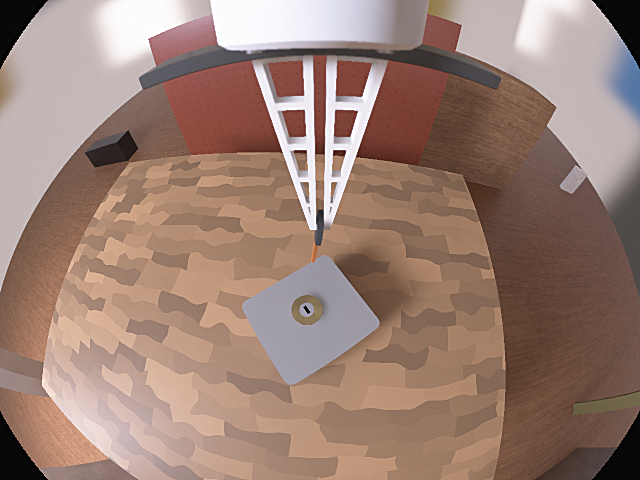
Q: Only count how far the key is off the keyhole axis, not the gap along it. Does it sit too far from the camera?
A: Yes.
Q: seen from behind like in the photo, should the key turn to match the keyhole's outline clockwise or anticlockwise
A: anticlockwise
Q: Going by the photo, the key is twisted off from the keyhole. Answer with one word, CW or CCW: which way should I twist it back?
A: CCW
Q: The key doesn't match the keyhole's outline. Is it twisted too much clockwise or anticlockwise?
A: clockwise
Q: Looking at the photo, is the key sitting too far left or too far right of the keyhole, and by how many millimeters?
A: Too far right, 10 mm
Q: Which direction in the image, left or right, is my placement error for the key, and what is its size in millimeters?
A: Right, 10 mm
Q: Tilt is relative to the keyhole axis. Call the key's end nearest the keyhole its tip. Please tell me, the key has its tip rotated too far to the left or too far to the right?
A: Too far to the left.
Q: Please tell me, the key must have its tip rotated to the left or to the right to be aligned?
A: To the right.
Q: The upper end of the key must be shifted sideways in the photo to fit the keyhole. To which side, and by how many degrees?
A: Left, 8°
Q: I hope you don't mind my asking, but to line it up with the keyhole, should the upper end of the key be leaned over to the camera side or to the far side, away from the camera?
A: Camera side
